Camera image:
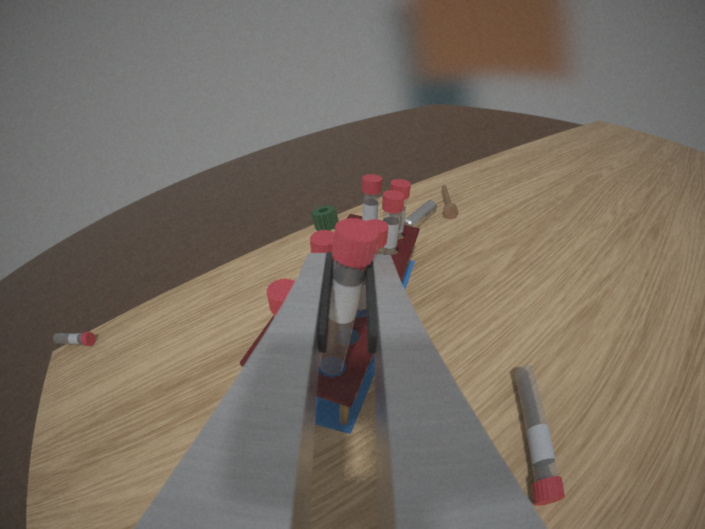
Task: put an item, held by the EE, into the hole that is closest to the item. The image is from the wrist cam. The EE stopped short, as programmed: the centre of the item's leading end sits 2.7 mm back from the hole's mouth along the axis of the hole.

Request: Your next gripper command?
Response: Swing the item's back end 8° to the left, pivoting on its tip. Move the item 3.2 mm away from the viewer. Then guide it straight in.
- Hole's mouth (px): [331, 363]
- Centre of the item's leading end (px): [330, 366]
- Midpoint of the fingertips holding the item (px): [349, 261]
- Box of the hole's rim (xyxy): [317, 352, 346, 376]
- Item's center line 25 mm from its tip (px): [337, 334]
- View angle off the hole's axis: 34°
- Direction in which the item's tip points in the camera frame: [-0.16, 0.78, 0.60]
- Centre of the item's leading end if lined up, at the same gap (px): [331, 360]
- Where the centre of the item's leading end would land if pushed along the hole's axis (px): [331, 369]
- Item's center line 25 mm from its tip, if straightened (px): [329, 334]
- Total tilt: 8°
